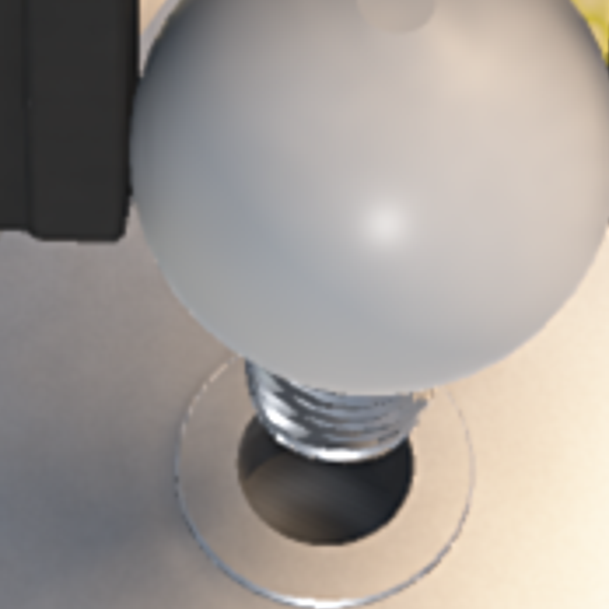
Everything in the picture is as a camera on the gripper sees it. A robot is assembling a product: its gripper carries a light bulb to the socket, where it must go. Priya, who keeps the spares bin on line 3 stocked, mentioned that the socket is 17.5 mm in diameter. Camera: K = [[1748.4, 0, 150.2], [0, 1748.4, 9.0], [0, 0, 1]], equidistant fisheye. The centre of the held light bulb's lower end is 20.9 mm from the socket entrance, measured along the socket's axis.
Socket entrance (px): (326, 463)
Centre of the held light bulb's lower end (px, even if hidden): (339, 377)
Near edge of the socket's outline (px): (311, 545)
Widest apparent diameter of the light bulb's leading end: 176 px
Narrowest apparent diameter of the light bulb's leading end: 158 px
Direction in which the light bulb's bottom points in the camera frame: [0.03, 0.60, 0.80]
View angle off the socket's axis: 22.1 degrees
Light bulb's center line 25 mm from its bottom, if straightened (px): (363, 238)
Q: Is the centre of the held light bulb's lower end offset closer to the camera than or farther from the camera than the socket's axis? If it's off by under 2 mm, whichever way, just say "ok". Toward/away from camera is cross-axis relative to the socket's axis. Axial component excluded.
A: ok
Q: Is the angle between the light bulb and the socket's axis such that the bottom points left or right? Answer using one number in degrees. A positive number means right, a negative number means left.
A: 0.2
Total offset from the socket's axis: 0.2 mm
